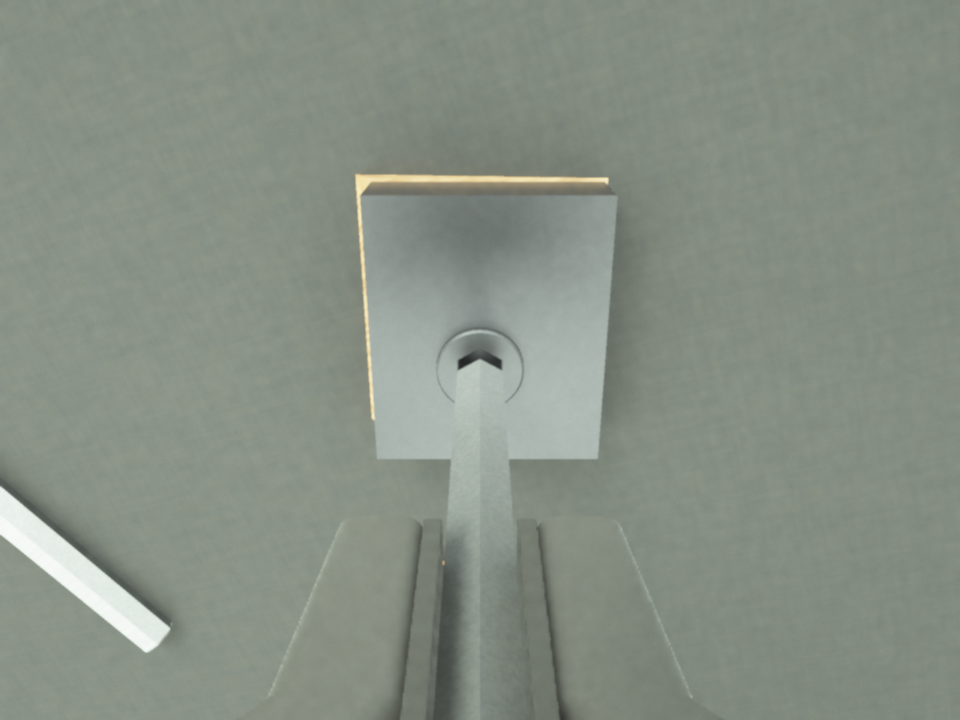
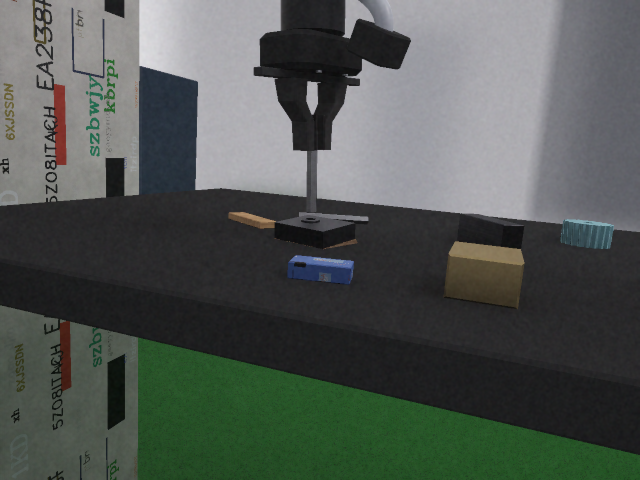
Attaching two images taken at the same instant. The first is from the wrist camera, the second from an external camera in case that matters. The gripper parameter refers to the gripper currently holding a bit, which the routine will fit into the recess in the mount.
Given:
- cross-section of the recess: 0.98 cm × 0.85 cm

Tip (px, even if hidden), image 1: [480, 381]
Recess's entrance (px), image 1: [480, 372]
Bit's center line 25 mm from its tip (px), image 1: [480, 453]
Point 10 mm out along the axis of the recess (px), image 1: [480, 395]
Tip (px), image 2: [311, 212]
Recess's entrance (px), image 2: [310, 219]
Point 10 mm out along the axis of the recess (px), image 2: [310, 207]
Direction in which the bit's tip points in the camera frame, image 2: [-0.02, 0.97, 0.24]
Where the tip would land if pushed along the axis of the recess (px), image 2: [311, 219]
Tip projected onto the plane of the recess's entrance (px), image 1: [480, 367]
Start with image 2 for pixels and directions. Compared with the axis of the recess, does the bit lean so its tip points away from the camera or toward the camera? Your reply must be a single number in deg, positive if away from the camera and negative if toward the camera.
0
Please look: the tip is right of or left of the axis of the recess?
Right
